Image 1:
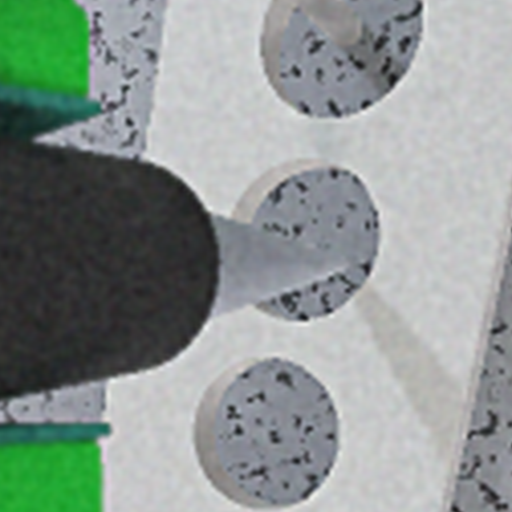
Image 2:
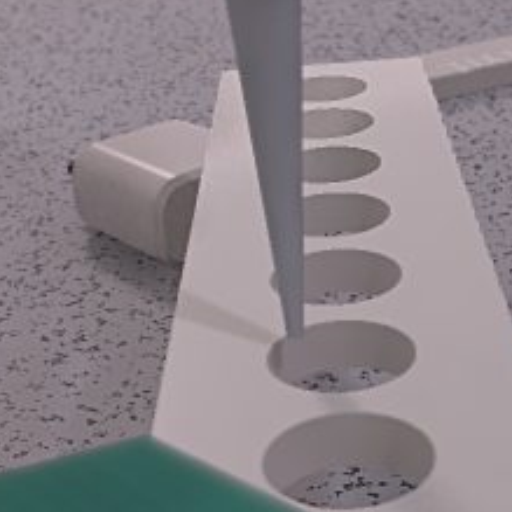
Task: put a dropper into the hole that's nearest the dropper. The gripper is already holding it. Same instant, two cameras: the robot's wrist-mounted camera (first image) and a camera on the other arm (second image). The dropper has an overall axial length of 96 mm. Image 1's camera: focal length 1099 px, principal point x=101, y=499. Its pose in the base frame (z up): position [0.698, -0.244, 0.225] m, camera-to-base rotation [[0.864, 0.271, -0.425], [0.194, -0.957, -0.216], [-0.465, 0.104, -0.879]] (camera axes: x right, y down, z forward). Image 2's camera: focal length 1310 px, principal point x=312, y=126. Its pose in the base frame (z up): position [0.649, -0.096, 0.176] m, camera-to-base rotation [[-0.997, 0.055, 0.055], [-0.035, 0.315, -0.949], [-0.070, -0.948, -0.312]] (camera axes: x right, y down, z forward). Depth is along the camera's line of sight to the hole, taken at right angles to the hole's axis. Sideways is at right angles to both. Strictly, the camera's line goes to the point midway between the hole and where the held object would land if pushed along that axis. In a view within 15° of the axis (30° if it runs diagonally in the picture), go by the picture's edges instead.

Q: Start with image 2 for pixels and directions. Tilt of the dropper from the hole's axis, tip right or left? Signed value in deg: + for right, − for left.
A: +1
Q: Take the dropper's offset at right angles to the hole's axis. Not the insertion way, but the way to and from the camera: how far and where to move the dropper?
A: 2.2 mm closer to the camera
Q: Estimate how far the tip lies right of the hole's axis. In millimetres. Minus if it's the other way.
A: -5.4
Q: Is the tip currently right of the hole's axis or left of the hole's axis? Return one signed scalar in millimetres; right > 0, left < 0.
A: -5.4
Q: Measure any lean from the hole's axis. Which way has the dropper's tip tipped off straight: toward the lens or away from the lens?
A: Toward the lens, by 5°.
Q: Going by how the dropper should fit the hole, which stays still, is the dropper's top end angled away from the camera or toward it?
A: The top end is angled 5 degrees away from the camera.
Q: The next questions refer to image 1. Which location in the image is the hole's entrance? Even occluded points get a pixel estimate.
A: x=300, y=240
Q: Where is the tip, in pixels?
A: x=337, y=263
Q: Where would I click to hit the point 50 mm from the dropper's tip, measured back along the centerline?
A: x=146, y=267
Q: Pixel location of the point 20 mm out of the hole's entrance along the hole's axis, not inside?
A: x=238, y=219
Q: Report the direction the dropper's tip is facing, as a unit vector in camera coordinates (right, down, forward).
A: [0.46, -0.19, 0.87]
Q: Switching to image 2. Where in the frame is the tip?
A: x=295, y=335
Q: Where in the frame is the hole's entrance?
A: x=341, y=354
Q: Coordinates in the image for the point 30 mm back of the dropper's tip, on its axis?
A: x=273, y=97
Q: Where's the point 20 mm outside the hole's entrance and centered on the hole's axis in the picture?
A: x=330, y=201
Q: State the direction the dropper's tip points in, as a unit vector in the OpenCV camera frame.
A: [0.09, 0.97, 0.23]
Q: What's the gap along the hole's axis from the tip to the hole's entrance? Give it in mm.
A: 1.8 mm
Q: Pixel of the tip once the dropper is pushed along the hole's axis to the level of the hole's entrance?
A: x=296, y=349
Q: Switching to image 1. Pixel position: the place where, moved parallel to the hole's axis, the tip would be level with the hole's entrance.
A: x=342, y=265
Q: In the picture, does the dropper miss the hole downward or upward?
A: It misses downward in the picture.
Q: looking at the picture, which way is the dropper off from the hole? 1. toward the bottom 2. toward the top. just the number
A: 1
